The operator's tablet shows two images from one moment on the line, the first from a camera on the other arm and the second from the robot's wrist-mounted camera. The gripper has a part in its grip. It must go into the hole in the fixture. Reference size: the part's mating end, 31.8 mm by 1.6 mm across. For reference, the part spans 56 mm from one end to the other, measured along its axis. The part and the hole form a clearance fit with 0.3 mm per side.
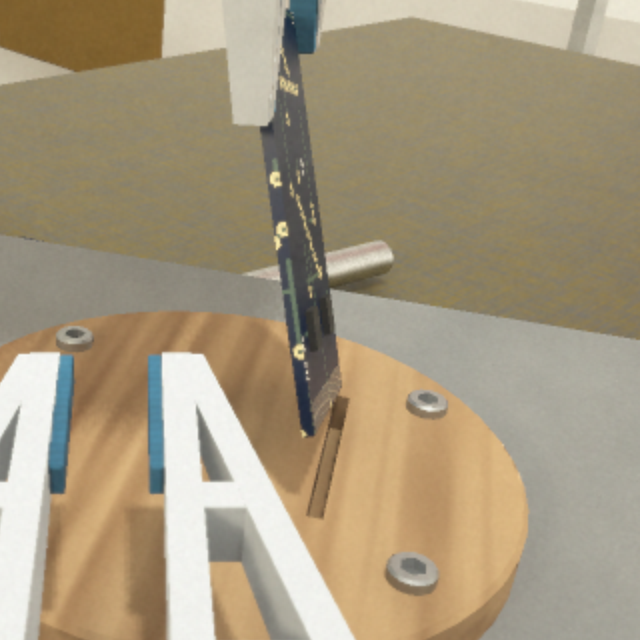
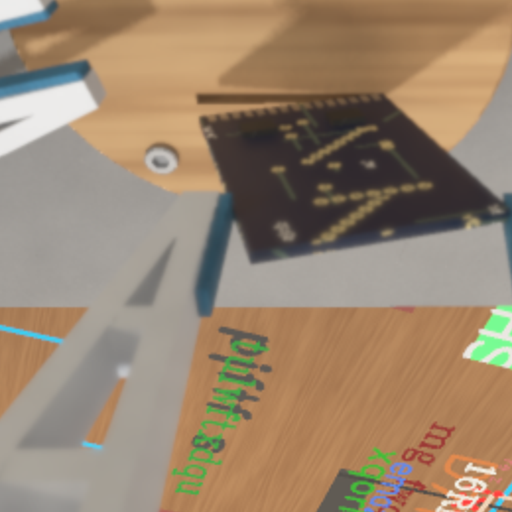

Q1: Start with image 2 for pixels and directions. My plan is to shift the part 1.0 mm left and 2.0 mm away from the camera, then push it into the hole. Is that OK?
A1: No. Swing the part's back end 13° left and 21° away from the camera, pivoting on its leading end. Then make that move, and slide it straight in.
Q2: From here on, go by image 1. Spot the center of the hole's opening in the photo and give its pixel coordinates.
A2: (329, 451)
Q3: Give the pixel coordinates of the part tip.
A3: (324, 410)
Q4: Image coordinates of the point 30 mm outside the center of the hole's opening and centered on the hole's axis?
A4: (363, 255)
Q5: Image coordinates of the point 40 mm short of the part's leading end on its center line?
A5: (285, 121)
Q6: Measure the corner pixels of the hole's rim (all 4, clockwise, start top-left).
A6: (335, 395), (349, 397), (322, 519), (305, 516)
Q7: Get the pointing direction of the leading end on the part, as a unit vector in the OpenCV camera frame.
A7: [0.15, 0.98, 0.13]
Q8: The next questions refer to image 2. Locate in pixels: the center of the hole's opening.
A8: (288, 98)
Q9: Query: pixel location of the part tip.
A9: (293, 108)
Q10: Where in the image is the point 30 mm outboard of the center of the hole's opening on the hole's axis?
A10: (271, 208)
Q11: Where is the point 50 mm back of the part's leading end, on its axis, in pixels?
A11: (371, 216)
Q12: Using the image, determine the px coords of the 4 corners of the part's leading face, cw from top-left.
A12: (198, 115), (382, 92), (382, 101), (199, 125)
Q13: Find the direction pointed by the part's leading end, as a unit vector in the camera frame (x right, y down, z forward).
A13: [-0.29, -0.35, 0.89]
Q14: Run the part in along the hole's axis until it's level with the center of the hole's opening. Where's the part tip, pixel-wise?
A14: (295, 90)
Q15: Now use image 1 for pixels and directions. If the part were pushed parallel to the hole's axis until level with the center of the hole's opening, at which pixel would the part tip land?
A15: (318, 444)
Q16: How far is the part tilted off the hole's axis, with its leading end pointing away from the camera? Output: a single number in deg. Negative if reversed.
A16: -18
